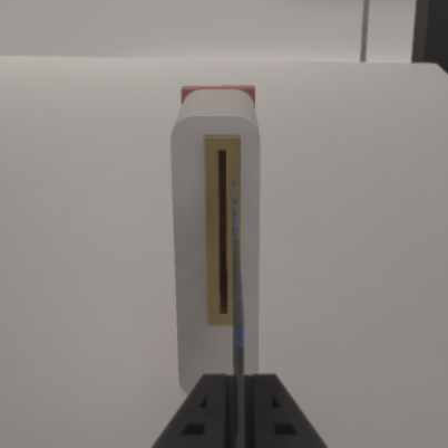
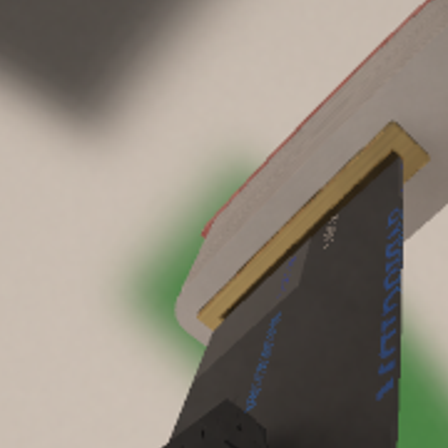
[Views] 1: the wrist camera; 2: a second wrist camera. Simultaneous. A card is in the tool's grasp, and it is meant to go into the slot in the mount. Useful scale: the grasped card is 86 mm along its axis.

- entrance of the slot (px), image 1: (222, 236)
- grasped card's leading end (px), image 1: (233, 269)
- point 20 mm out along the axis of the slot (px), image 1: (222, 263)
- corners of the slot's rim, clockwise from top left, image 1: (218, 150), (226, 150), (227, 314), (220, 314)
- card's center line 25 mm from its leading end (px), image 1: (235, 308)
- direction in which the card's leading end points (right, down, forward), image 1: [-0.02, -0.25, 0.97]
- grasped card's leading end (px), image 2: (300, 250)
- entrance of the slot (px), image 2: (305, 242)
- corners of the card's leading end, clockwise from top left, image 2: (217, 326), (393, 161), (397, 165), (220, 328)
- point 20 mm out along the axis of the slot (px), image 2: (297, 284)
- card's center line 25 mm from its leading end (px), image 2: (281, 318)
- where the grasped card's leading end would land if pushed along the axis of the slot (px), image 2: (305, 220)
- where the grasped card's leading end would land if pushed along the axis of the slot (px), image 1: (233, 247)
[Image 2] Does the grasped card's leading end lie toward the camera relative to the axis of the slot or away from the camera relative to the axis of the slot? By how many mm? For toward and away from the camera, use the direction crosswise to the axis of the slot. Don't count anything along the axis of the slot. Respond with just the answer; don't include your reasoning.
5.2 mm toward
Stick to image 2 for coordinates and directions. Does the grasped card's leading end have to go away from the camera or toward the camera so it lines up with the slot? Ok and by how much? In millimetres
5.2 mm away
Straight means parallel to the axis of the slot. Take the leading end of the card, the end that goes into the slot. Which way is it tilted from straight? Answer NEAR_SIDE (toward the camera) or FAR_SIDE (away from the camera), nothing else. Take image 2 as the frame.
NEAR_SIDE
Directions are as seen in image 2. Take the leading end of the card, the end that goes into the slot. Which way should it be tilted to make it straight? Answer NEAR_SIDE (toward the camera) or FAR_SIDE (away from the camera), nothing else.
FAR_SIDE
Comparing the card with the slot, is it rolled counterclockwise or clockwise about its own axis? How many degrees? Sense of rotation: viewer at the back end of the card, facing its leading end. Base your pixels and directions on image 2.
0 degrees
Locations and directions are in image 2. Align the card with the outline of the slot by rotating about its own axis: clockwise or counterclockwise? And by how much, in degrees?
0 degrees
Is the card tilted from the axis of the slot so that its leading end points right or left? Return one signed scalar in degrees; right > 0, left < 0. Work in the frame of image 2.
2
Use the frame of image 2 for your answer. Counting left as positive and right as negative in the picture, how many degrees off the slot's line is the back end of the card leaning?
2°
